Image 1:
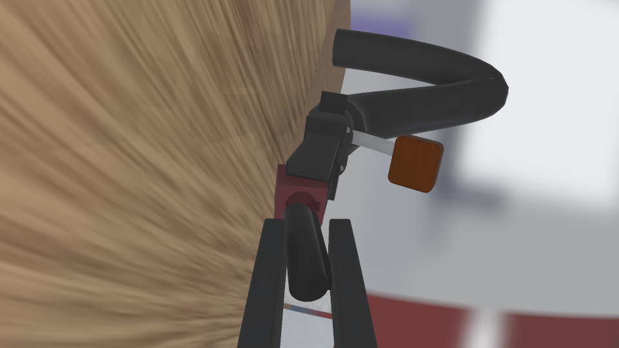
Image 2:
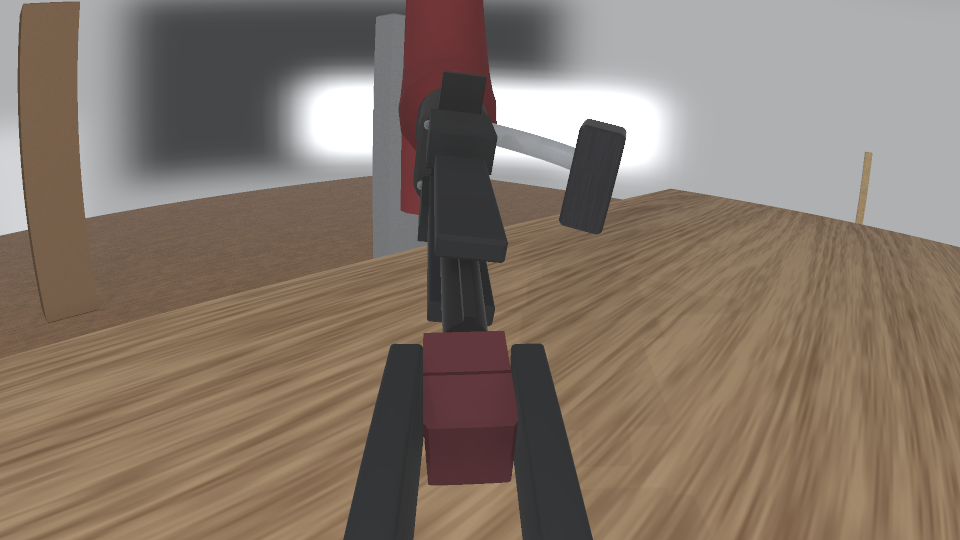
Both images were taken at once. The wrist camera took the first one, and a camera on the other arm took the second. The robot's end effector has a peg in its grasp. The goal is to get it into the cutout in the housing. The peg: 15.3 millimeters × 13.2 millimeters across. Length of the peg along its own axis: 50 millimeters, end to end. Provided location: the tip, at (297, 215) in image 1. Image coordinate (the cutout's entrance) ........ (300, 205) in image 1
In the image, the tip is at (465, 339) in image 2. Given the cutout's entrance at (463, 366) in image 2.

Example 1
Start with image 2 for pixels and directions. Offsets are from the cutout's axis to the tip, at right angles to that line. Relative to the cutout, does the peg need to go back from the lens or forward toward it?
Forward toward the lens, 2.7 mm.
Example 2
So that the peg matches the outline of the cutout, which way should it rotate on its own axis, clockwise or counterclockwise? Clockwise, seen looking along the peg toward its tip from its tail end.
Clockwise
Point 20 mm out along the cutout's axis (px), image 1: (303, 226)
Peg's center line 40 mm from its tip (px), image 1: (305, 270)
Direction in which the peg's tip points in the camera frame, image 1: [-0.11, -0.38, 0.92]
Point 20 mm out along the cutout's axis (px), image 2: (459, 318)
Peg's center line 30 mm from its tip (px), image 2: (460, 277)
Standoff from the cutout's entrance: 13.4 mm
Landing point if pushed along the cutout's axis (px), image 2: (468, 373)
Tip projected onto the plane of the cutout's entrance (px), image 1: (295, 202)
